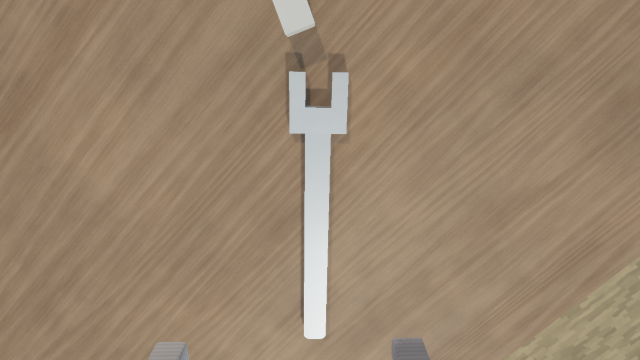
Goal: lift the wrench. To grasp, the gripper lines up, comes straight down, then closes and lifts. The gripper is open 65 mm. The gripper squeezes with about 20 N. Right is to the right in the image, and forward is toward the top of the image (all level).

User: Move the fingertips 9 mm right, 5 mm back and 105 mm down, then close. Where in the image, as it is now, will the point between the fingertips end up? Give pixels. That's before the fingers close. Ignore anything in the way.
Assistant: [316, 224]

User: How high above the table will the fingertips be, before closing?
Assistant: 4 mm

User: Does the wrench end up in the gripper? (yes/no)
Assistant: yes

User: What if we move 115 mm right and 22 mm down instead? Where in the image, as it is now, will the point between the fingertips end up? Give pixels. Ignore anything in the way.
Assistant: [593, 301]

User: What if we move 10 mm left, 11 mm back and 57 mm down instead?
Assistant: [276, 278]

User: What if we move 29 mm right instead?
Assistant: [379, 347]
